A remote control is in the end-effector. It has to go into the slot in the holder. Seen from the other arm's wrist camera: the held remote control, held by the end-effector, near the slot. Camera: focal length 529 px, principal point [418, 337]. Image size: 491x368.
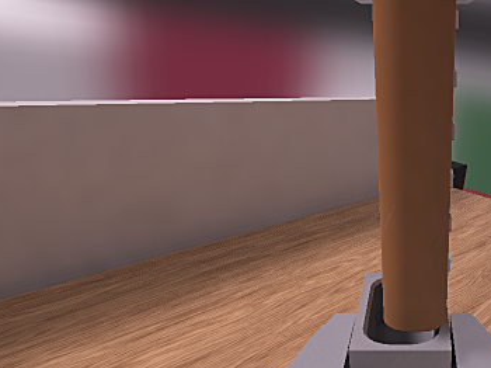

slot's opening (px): [402, 305]
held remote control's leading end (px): [415, 298]
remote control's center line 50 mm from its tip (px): [414, 135]
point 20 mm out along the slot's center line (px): [401, 246]
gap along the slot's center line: 1.3 mm
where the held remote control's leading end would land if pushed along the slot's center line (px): [415, 302]
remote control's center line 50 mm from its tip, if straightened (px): [414, 135]
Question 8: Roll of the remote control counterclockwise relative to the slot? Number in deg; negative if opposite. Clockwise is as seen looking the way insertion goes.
0
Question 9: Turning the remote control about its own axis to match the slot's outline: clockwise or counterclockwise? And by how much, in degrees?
0°
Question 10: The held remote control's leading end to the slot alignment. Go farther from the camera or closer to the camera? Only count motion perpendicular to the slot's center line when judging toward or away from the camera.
closer
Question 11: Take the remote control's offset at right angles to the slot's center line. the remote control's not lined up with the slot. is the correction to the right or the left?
to the left
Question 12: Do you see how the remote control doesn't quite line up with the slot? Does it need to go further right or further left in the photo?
It needs to go further left.
